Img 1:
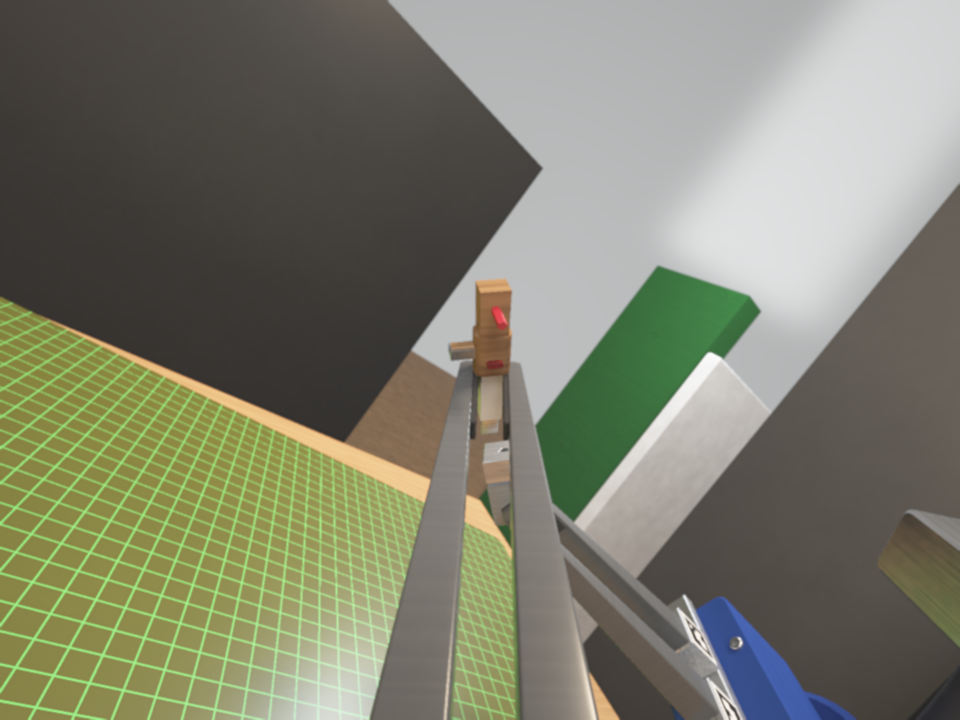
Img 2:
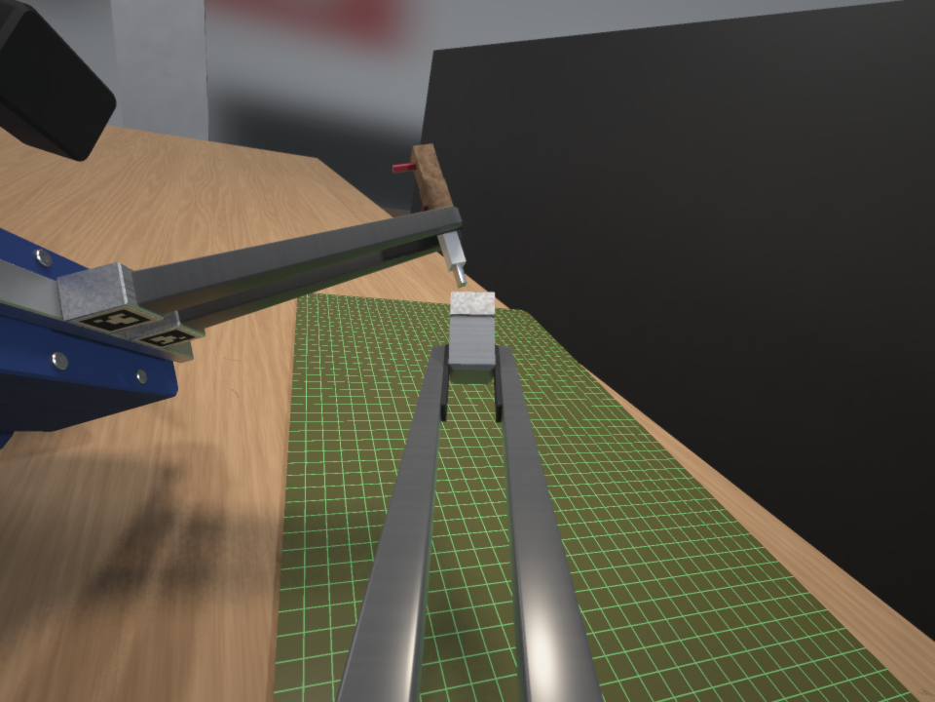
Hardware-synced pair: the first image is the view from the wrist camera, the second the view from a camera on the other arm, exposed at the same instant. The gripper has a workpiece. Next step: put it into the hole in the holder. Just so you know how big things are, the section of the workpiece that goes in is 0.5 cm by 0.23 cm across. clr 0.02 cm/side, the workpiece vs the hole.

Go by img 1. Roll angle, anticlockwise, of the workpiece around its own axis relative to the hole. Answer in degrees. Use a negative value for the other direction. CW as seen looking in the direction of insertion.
12

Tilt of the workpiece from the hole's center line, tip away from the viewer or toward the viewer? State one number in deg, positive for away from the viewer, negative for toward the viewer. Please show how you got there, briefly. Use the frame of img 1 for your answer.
If it were straight, the workpiece would be seen about 65° from end-on
It's seen about 47° from end-on
Its tail end leans 65 - 47 = 18° toward the viewer, so its tip points away from the viewer
Final answer: 18

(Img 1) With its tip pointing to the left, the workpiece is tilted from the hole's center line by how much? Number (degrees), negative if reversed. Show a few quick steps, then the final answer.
Tip at [489, 430]
30 mm back along its center line: [491, 349]
If it were straight, that would be at [471, 337]
The difference has a component of 17.6 px to the right
At about 3.56 px/mm, that's 17.6 / 3.56 = 4.9 mm
Its tail end leans asin(4.9 / 30) = 9° that way, so its tip points to the left
Final answer: 9

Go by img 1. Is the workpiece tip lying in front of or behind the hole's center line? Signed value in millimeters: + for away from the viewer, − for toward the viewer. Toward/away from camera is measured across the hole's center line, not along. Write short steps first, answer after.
Img 1: tip at [489, 430], hole at [507, 449]
Img 2: tip at [462, 285], hole at [472, 303]
Let g be the gap along the axis, d the offset away from img 1's camera, and s the offset to the right in img 1
s ≈ -4.5 mm
In img 1 it looks 6.5 mm out along the axis: 0.89 g + 0.46 d + 0.01 s = 6.5
In img 2 it looks -3.1 mm across the axis (right is positive): 0.99 d + 0.11 s = -3.1
Solving: g = 8.7 mm, d = -2.6 mm
Final answer: -2.6

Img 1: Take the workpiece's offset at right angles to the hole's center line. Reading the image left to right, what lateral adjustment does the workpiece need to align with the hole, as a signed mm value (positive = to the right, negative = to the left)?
+4.5 mm

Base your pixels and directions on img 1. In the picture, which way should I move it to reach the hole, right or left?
right
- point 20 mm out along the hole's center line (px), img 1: [496, 390]
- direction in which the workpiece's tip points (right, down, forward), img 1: [-0.01, 0.82, 0.57]
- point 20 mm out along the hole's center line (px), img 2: [473, 248]
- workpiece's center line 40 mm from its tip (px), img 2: [428, 175]
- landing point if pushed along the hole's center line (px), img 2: [462, 309]
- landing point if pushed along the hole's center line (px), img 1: [493, 455]

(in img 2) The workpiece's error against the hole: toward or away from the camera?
Away

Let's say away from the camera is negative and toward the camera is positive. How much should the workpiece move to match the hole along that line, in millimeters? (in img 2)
+4.2 mm
